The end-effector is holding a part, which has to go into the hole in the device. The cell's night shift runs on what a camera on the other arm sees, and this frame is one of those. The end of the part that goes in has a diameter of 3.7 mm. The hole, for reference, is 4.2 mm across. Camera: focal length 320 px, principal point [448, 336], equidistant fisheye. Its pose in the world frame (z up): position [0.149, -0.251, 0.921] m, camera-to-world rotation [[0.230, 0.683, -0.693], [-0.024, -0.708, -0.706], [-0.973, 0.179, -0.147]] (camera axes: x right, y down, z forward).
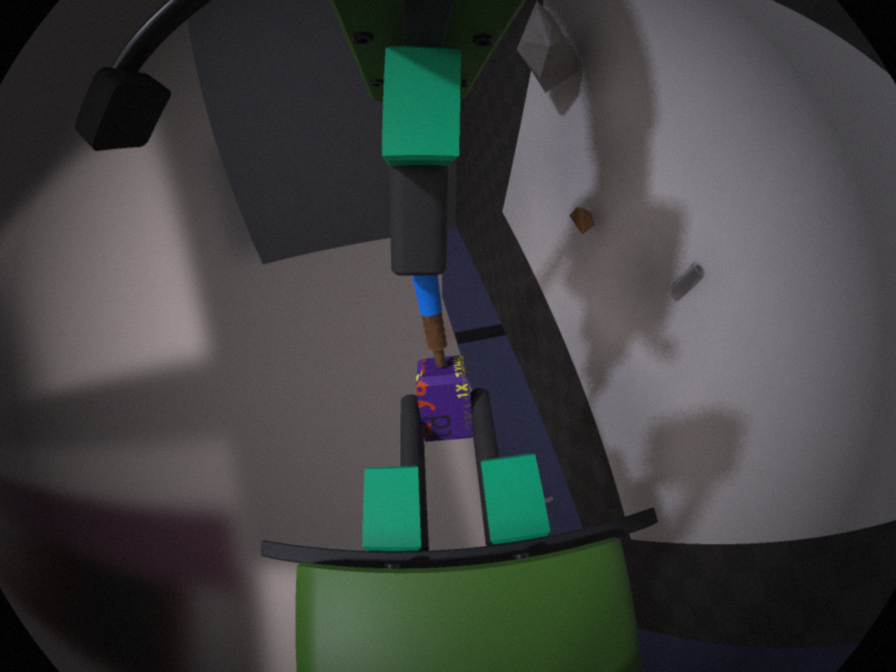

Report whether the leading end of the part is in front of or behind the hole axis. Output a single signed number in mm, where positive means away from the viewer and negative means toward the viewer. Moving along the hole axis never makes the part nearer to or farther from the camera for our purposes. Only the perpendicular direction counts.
-2.9

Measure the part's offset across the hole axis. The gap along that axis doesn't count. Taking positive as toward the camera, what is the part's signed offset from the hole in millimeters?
+2.9 mm

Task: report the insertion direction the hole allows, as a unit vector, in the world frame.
[0.34, -0.94, 0.02]

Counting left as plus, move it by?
-1.7 mm

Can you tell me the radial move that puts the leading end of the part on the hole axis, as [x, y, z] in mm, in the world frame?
[-2.5, -0.9, -2.1]

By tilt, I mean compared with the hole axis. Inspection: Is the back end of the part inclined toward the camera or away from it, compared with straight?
The back end is inclined 5° toward the camera.

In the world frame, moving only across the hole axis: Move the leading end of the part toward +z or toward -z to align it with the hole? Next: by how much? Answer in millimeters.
2.1 mm -z

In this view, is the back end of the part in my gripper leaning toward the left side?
Yes

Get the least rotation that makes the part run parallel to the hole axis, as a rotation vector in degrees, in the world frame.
[-4, -1, 4]
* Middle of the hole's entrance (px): [445, 363]
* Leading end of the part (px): [440, 364]
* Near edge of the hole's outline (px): [446, 366]
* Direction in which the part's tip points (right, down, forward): [0.13, 0.85, 0.50]
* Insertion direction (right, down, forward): [0.08, 0.90, 0.43]
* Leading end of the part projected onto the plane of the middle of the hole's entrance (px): [441, 368]
